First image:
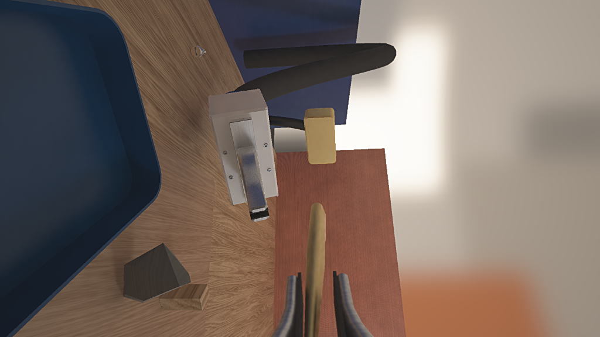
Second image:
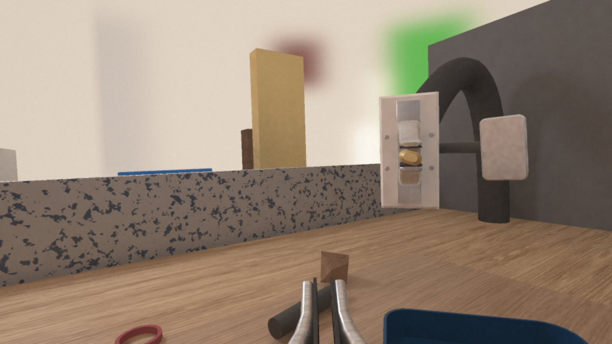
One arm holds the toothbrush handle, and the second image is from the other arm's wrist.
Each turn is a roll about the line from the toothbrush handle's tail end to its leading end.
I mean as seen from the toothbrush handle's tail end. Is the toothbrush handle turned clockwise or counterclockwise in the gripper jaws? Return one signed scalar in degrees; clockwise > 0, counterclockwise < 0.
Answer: -17

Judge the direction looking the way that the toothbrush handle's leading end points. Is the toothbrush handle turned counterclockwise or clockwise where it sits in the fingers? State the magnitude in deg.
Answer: counterclockwise, 17°

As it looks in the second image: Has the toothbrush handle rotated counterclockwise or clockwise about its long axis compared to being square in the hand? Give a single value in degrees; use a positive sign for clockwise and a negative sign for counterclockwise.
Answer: 17
